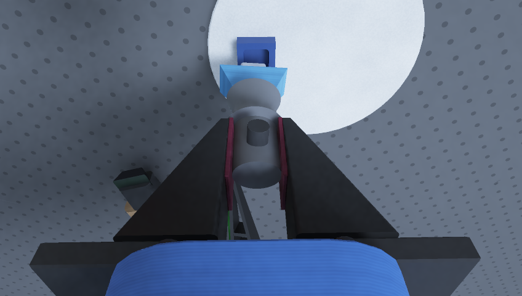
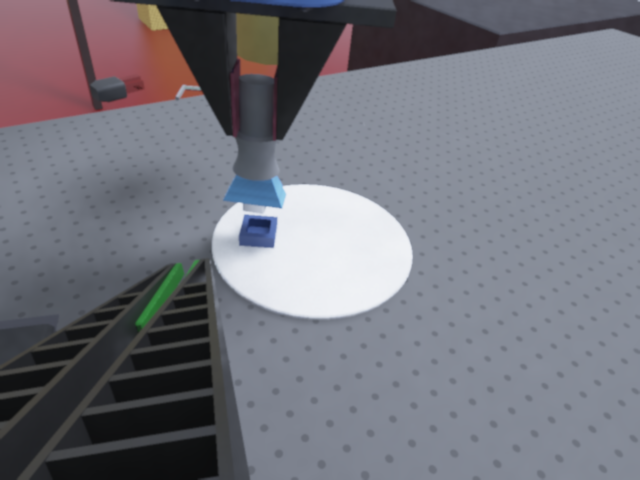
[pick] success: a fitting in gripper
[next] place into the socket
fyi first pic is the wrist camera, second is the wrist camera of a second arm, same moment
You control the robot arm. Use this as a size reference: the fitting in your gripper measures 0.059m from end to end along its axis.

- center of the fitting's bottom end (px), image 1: [252, 73]
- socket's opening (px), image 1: [256, 61]
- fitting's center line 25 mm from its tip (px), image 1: [254, 107]
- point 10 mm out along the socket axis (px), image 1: [256, 72]
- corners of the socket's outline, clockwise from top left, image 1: [243, 49], [269, 49], [268, 72], [244, 72]
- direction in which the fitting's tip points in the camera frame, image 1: [-0.04, -0.66, 0.75]
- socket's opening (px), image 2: [258, 225]
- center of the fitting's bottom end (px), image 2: [255, 206]
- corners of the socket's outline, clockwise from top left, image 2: [248, 217], [271, 219], [269, 234], [245, 232]
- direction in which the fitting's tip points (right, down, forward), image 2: [-0.11, 0.77, 0.63]
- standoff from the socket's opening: 11.0 mm
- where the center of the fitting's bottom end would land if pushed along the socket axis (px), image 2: [255, 225]
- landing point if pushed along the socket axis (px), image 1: [252, 61]
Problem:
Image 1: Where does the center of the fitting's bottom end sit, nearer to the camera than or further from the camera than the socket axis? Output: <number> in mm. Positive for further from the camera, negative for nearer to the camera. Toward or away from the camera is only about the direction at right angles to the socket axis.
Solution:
-0.1
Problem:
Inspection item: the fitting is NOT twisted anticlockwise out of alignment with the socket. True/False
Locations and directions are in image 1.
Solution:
True
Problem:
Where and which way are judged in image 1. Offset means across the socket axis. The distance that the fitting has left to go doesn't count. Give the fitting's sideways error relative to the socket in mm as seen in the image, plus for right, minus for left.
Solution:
-1.6 mm
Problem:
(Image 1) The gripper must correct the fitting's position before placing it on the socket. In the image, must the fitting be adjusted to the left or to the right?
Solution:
To the right
